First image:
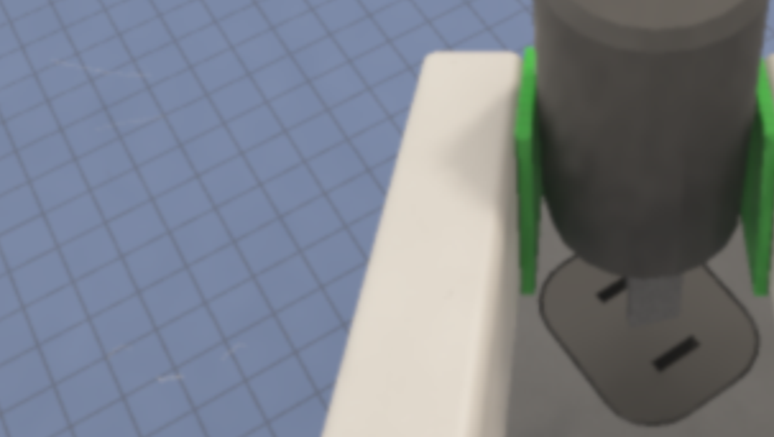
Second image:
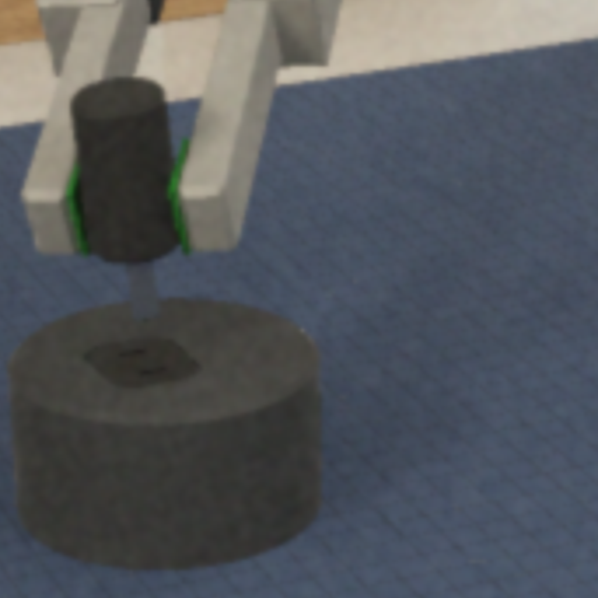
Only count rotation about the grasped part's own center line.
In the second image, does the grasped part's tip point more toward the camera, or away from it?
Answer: away
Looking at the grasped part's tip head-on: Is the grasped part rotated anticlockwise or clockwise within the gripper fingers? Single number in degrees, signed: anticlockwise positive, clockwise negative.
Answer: -17
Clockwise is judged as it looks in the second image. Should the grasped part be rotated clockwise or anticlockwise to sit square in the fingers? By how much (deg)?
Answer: clockwise, 17°
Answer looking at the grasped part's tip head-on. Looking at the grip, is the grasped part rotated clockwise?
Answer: yes
